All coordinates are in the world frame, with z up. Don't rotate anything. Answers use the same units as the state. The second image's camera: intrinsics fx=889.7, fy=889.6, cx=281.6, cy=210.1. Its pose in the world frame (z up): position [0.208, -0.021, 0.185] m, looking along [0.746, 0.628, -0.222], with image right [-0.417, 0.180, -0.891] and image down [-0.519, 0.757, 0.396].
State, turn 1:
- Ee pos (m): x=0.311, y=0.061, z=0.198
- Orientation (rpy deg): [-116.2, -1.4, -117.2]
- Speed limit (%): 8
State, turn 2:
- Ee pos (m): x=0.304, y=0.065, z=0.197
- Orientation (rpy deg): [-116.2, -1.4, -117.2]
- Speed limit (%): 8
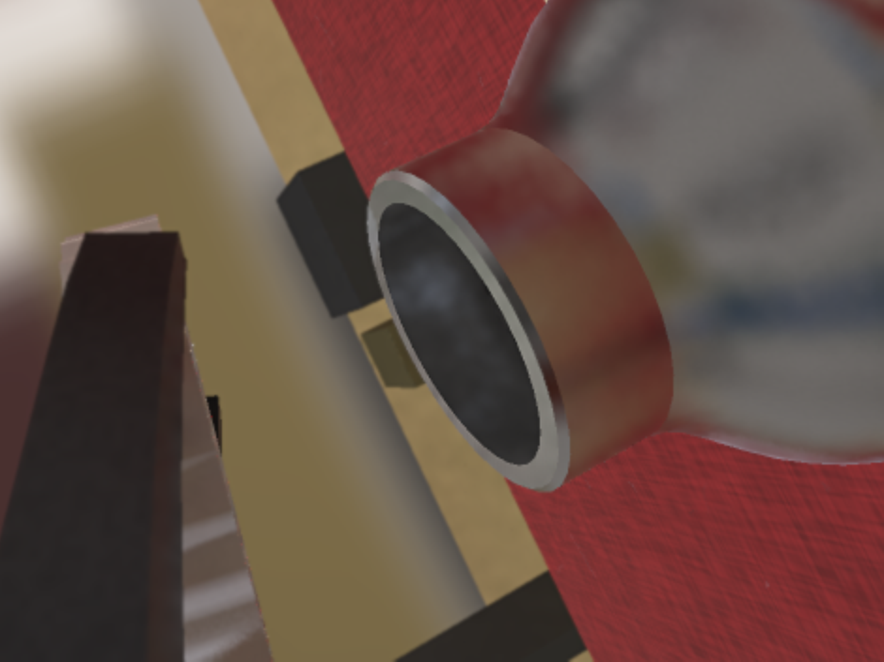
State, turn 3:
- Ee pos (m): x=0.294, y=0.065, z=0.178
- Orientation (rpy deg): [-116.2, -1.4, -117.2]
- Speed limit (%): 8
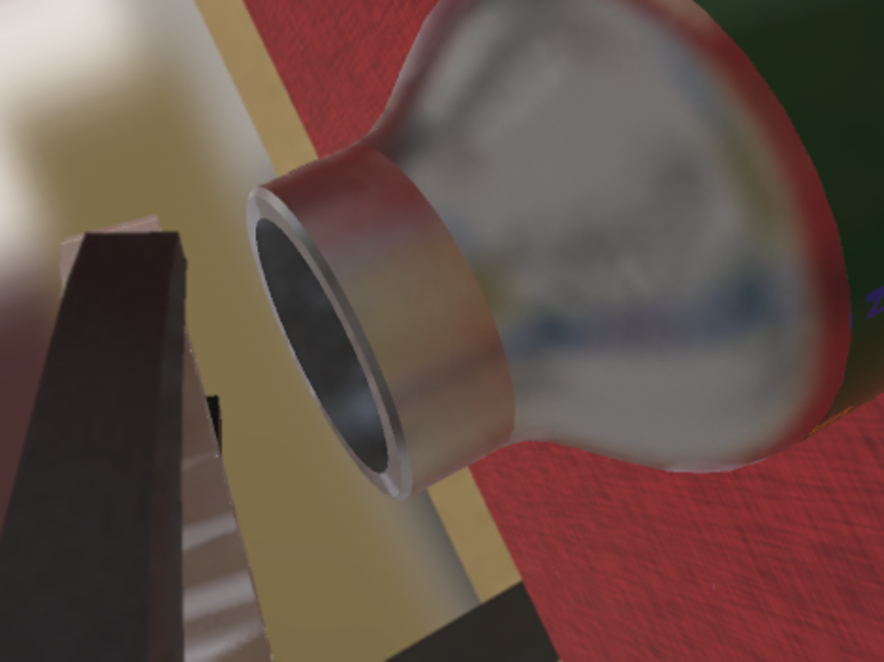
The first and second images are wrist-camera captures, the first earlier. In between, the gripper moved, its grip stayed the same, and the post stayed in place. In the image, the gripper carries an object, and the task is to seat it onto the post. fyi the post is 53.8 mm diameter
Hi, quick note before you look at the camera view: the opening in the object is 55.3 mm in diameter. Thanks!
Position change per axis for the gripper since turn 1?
x=-0.017, y=0.004, z=-0.020
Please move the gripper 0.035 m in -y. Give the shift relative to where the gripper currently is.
x=0.000, y=-0.035, z=0.000
